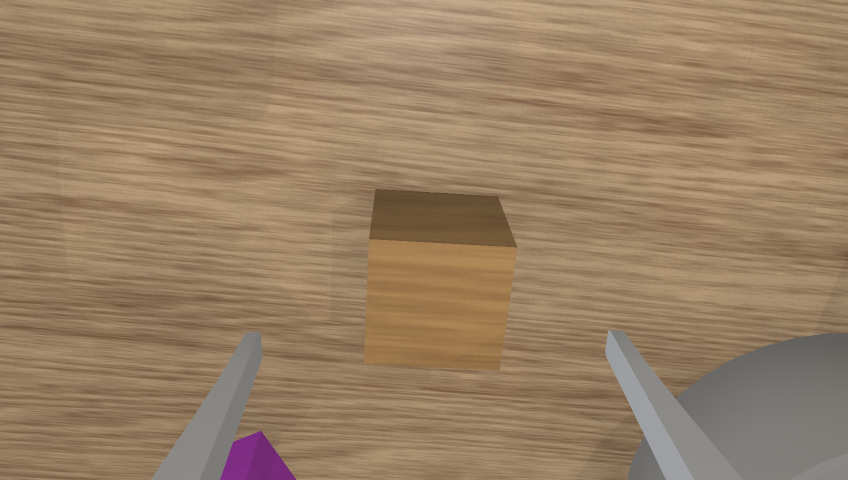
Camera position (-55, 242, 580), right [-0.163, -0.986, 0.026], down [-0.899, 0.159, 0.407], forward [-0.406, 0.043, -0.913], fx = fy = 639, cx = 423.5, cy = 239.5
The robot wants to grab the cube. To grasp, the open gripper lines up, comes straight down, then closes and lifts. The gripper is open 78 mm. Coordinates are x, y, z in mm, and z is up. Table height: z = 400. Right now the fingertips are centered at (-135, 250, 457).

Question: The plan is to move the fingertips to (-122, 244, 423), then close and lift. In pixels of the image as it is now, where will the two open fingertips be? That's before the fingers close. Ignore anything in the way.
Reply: (294, 228) and (587, 228)

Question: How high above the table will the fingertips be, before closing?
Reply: 23 mm

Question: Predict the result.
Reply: It's held firmly, and lifts cleanly.
